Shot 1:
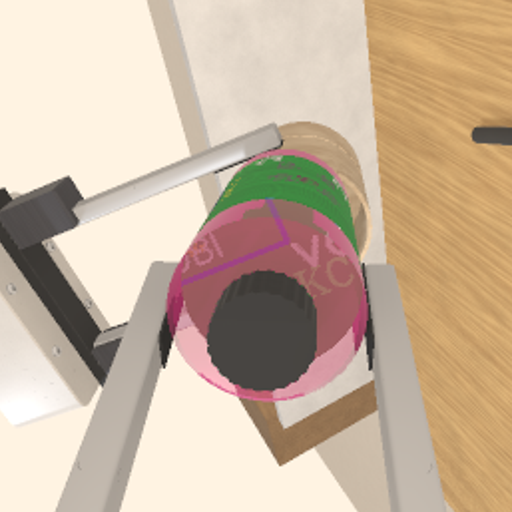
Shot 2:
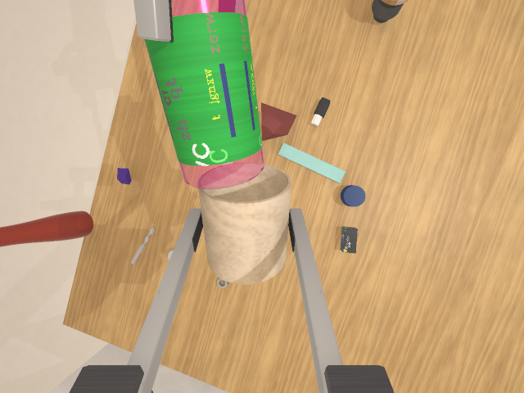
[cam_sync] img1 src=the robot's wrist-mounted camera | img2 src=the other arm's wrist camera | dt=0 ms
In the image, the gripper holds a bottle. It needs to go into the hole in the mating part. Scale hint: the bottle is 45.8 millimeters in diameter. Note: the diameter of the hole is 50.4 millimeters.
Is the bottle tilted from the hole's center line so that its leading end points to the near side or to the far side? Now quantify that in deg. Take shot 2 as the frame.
near side, 3 degrees

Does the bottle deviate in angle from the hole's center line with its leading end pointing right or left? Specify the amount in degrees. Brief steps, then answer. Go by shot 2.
Leading end at (224, 173)
50 mm back along its center line: (206, 76)
If it were straight, that would be at (218, 76)
The difference has a component of 12.5 px left
At about 2.13 px/mm, that's 12.5 / 2.13 = 5.9 mm
Its tail end leans asin(5.9 / 50) = 7° that way, so its leading end points right
Answer: right, 7 degrees

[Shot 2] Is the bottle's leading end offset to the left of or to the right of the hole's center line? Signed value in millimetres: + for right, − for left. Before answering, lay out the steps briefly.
Leading end at (224, 173), hole at (244, 179)
Gap along the axis ≈ 4.5 mm
Pushed straight in, it lands at (225, 180)
Its miss has a component of 19.4 px left
Scale that way ≈ 1.74 px/mm
Offset = 19.4 / 1.74 = 11.1 mm
Answer: -11.1

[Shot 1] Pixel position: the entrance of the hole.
(300, 230)

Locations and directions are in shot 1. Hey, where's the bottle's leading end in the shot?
(286, 210)

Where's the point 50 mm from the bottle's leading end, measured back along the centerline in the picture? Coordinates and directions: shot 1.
(277, 258)

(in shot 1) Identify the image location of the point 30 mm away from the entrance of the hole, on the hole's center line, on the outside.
(299, 268)

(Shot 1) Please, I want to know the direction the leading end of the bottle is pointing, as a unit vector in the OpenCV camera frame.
[0.01, -0.29, 0.96]

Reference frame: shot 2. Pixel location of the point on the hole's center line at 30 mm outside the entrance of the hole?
(243, 127)

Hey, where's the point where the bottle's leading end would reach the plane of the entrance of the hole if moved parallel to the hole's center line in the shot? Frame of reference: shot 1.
(286, 205)

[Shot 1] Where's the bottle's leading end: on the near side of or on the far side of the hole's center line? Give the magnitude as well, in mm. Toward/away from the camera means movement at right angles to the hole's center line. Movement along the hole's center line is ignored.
near side, 9.6 mm

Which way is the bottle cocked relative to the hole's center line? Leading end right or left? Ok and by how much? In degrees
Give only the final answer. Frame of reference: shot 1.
right, 1 degree
